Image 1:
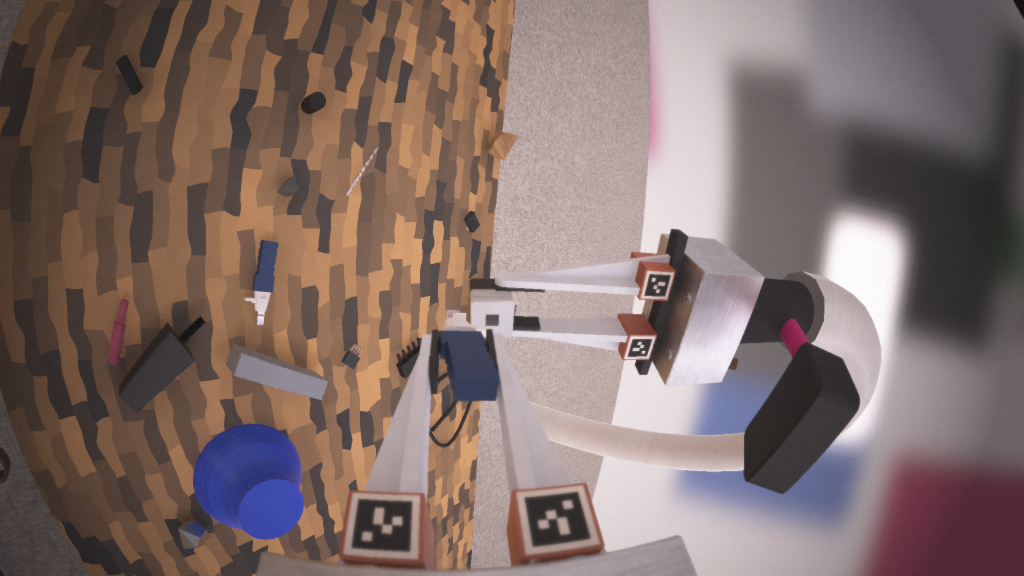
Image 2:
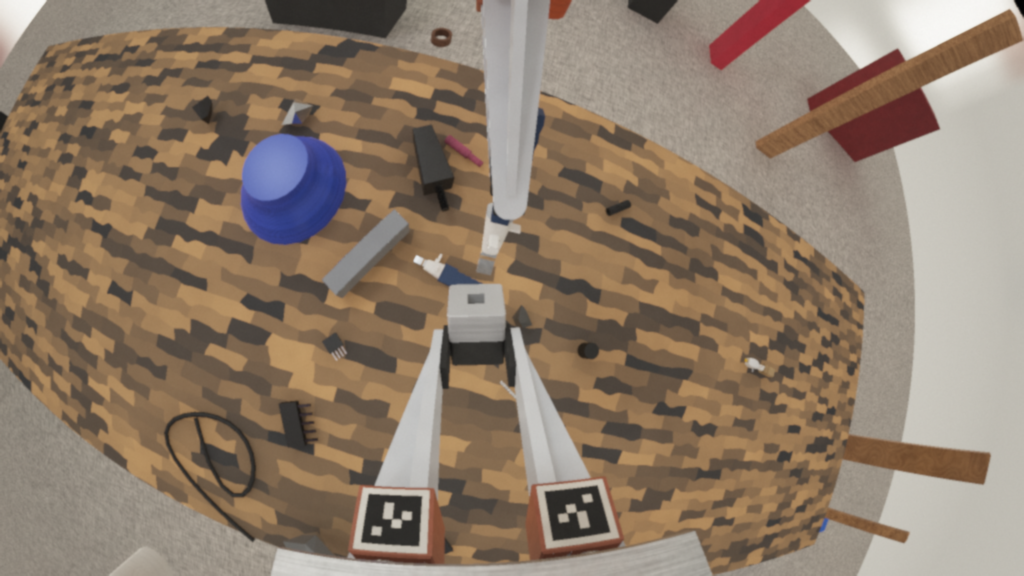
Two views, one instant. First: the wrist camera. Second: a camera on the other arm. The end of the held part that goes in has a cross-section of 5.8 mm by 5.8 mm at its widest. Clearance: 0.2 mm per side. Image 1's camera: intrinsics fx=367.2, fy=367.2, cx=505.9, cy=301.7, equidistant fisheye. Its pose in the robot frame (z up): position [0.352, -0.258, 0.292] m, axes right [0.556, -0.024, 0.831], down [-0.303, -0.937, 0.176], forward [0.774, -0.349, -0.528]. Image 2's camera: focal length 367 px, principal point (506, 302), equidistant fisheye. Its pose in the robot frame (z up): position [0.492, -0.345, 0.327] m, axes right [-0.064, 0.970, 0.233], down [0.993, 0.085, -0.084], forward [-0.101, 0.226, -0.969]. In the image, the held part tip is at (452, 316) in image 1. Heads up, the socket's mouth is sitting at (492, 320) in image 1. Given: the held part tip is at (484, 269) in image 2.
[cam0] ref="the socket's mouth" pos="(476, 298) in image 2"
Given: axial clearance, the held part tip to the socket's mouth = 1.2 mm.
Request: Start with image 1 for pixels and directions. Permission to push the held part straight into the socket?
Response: No. Swing the held part's back end 7.9° left and 12.3° away from the camera, pivoting on its leading end. Roll it 5.7° counterclockwise, as seen from its back end. Move the held part 18.2 mm right and 4.4 mm away from the camera. Then slide it straight in.
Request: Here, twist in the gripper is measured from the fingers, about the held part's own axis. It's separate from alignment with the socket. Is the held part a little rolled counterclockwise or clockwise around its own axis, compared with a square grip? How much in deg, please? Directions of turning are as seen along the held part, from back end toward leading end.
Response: clockwise, 5.0°
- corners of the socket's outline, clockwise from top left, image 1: (485, 314), (499, 314), (498, 325), (485, 325)
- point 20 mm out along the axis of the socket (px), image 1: (496, 346)
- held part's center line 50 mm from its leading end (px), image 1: (469, 365)
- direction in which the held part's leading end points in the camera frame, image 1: [-0.24, -0.29, 0.92]
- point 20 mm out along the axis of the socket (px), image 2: (475, 248)
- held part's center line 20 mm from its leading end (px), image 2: (496, 227)
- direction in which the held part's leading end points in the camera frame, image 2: [-0.26, 0.72, 0.64]
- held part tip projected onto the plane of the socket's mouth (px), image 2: (484, 272)
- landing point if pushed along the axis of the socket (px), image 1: (452, 314)
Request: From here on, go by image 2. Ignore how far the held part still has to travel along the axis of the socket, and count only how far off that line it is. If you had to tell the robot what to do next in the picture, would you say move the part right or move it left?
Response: I'd say move it left.
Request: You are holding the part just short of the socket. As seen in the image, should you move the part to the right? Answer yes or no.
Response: No
